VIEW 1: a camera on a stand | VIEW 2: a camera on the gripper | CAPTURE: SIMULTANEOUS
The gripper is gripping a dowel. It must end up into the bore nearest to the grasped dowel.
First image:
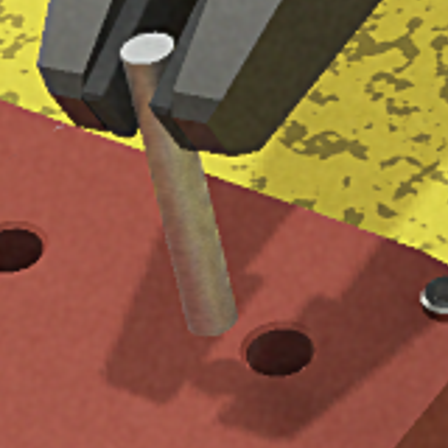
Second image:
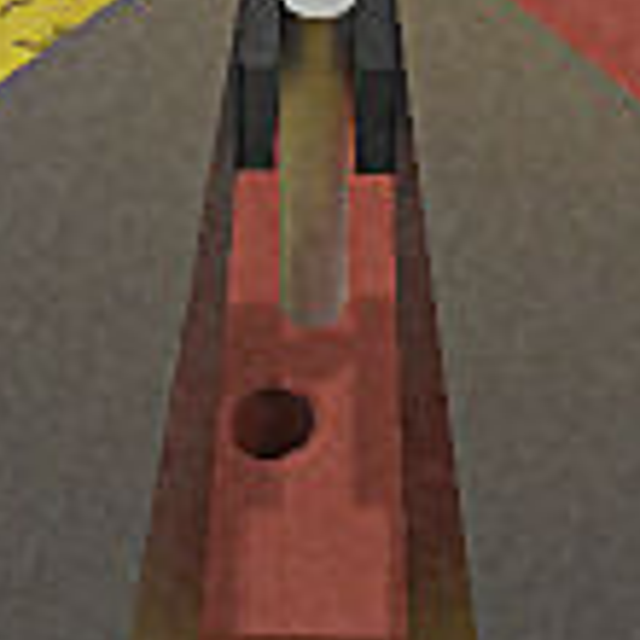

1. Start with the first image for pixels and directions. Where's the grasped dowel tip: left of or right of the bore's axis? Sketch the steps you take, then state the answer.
Bottom at x=212, y=320, bore at x=279, y=348
Gap along the axis ≈ 6.7 mm
Pushed straight in, it lands at x=219, y=371
Its miss has a component of 62.3 px left
Scale that way ≈ 10.39 px/mm
Offset = 62.3 / 10.39 = 6.0 mm
Answer: Left
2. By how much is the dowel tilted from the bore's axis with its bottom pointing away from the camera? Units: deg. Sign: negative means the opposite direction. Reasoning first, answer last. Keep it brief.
If it were straight, the dowel would be seen about 47° from end-on
It's seen about 53° from end-on
Its back end leans 53 - 47 = 6° farther from the camera, so its bottom points closer to the camera
Answer: -6
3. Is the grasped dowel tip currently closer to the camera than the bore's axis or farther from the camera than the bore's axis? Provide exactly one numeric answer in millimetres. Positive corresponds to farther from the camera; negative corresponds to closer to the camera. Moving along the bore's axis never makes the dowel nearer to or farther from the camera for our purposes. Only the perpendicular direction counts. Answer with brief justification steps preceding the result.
The first image: bottom at x=212, y=320, bore at x=279, y=348
The second image: bottom at x=311, y=301, bore at x=269, y=417
Let g be the gap along the axis, d the offset away from the first image's camera, and s the offset to the right in the first image
s ≈ -6.0 mm
In the first image it looks 3.5 mm out along the axis: 0.73 g + 0.69 d + 0.01 s = 3.5
In the second image it looks 7.6 mm out along the axis: 0.63 g - 0.7 d - 0.33 s = 7.6
Solving: g = 6.7 mm, d = -2.0 mm
Answer: -2.0
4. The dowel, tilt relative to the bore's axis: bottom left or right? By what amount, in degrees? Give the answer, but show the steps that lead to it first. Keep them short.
Bottom at x=212, y=320
30 mm back along its center line: x=150, y=63
If it were straight, that would be at x=178, y=79
The difference has a component of 25.0 px left
At about 11.07 px/mm, that's 25.0 / 11.07 = 2.3 mm
Its back end leans asin(2.3 / 30) = 4° that way, so its bottom points right
Answer: 4 degrees right
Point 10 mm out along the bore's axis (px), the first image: x=269, y=272
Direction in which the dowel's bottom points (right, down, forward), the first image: [0.14, 0.83, 0.55]
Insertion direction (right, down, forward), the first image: [0.05, 0.78, 0.63]
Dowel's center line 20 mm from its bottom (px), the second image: x=315, y=115
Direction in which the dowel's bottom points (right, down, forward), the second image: [-0.01, 0.75, 0.66]
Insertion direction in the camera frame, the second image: [0.11, 0.78, 0.62]
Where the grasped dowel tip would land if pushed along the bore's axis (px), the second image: x=321, y=361
